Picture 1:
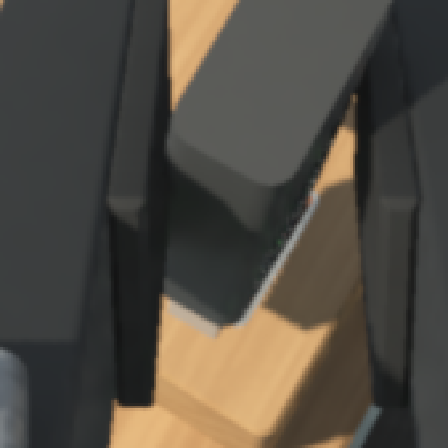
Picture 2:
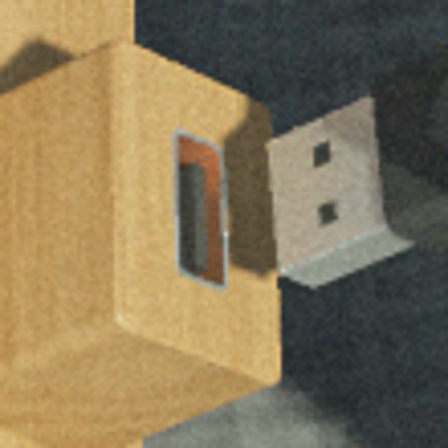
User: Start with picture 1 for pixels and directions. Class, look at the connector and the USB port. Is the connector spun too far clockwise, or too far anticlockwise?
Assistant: anticlockwise
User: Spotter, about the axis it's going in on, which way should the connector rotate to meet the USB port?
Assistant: Clockwise
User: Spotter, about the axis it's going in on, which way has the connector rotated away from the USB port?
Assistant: Counterclockwise
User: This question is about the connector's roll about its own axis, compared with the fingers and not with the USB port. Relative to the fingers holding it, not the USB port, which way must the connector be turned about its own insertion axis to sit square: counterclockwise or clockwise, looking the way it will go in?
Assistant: Counterclockwise
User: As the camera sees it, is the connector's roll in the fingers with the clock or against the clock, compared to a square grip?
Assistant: with the clock
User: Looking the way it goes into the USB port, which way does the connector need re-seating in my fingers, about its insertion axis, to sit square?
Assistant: Counterclockwise
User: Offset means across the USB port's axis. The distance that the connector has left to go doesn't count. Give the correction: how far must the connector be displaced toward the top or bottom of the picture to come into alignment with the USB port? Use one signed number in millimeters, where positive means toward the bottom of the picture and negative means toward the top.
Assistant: -3.5 mm
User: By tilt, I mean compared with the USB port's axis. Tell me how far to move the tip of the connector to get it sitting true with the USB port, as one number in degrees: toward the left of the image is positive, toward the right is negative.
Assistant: -3°
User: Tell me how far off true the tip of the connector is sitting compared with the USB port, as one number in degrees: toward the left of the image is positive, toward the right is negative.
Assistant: 3°
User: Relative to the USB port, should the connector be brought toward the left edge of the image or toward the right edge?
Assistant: It should be brought toward the right edge.
